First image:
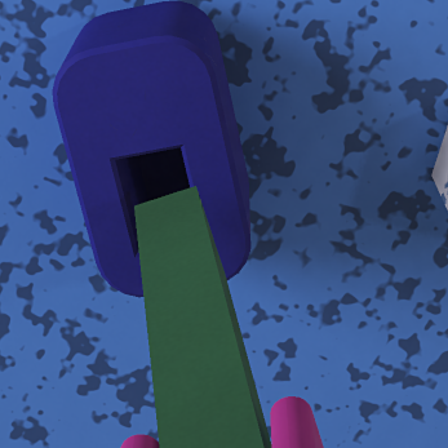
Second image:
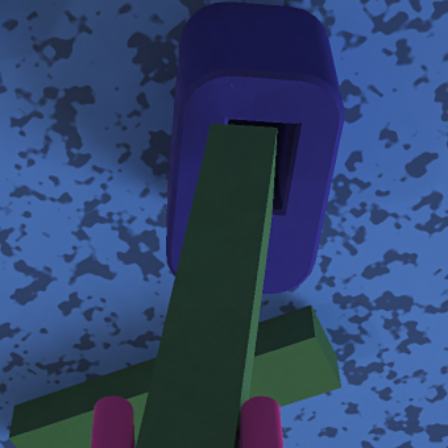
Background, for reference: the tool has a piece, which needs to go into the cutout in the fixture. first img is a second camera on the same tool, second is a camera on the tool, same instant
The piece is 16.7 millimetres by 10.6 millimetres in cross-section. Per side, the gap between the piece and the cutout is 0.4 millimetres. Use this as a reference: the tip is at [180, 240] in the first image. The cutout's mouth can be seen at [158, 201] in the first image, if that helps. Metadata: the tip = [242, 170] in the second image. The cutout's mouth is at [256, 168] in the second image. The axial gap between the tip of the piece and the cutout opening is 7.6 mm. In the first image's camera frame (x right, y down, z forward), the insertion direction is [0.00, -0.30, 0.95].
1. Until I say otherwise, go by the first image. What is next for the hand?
Swing the piece's rear end 7 degrees left and 2 degrees away from the camera, pivoting on its tip. Twist it 5 degrees clockwise, as seen from its rear end. Shift the piece 4.4 mm left and 2.9 mm towards the camera. Then guide it straight in.

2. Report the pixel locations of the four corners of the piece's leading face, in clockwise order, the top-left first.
[134, 206], [196, 185], [225, 273], [164, 293]

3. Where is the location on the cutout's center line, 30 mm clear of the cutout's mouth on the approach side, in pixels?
[144, 287]

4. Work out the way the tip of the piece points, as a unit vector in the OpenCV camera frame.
[-0.13, -0.27, 0.95]

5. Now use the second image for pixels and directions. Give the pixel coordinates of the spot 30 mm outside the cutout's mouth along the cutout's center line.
[266, 277]

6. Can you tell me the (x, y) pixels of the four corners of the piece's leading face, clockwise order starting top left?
[210, 123], [277, 127], [272, 215], [209, 210]

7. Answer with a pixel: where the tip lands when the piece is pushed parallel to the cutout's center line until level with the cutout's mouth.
[240, 145]

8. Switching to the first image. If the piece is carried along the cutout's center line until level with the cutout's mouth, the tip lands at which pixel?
[182, 220]

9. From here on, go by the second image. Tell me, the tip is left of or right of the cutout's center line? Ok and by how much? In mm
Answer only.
2.4 mm left
